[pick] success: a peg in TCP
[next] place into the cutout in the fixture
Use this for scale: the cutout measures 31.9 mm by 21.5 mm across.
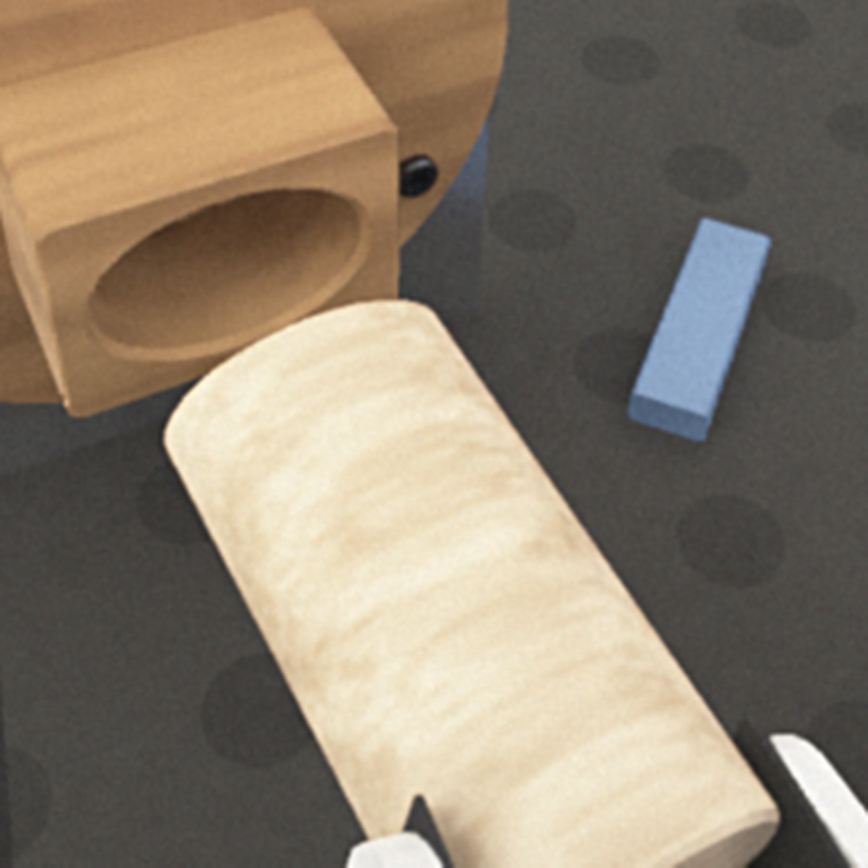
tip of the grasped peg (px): (304,378)
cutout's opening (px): (234,275)
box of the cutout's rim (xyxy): [92, 193, 364, 354]
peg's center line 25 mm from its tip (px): (419,568)
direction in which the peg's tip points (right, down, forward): [-0.51, -0.63, 0.59]
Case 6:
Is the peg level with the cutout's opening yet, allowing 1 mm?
no
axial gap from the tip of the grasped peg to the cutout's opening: 15.4 mm
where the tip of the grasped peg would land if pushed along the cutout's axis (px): (251,280)
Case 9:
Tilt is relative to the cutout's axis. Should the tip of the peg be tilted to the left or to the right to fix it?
The tip should be tilted to the right.
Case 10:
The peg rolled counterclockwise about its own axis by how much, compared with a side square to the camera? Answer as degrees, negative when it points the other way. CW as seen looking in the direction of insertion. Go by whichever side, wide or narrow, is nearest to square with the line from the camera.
-19.8
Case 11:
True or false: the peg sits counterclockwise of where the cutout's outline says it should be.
False.
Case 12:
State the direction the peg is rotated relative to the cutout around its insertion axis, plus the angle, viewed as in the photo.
clockwise, 2.2°
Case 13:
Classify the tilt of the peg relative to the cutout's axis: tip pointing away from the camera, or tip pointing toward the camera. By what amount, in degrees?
5.7° toward
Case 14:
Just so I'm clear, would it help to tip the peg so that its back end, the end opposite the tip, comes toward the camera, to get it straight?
Yes
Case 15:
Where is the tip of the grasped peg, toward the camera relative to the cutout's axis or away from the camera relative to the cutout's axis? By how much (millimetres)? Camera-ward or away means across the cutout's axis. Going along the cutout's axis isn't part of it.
2.3 mm away
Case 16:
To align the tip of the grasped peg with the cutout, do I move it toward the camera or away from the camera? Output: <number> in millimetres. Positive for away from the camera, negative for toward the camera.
-2.3
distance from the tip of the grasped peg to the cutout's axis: 2.7 mm
